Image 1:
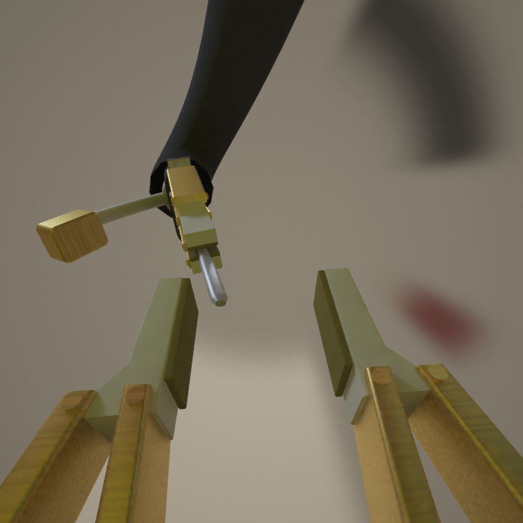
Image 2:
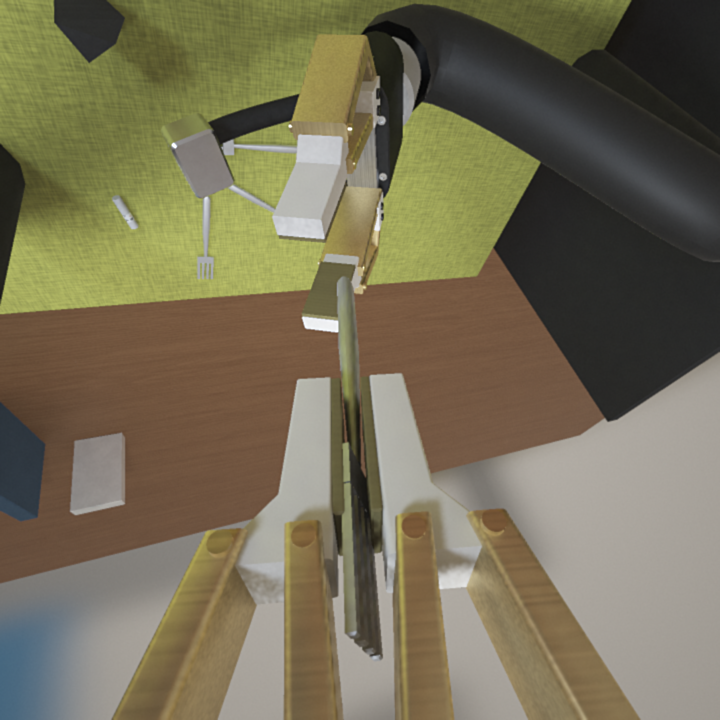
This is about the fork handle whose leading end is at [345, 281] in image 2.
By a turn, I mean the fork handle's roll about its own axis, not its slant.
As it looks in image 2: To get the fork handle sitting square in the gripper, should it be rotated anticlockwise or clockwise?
clockwise

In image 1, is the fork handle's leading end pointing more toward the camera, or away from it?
toward

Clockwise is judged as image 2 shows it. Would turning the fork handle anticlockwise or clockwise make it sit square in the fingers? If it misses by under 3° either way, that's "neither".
clockwise
